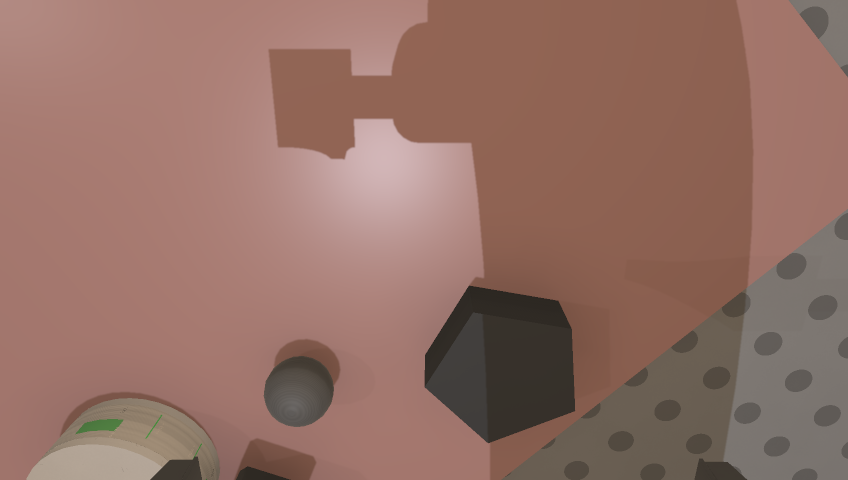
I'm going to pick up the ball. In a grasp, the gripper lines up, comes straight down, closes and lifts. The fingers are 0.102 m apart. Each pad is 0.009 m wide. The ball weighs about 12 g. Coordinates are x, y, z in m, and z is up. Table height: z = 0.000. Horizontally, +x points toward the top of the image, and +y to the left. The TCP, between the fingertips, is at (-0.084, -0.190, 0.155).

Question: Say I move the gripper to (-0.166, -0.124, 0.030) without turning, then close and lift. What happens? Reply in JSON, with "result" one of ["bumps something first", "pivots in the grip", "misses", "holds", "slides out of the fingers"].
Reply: {"result": "slides out of the fingers"}

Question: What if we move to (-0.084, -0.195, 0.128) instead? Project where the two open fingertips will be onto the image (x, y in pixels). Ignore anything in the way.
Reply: (262, 391) and (666, 392)
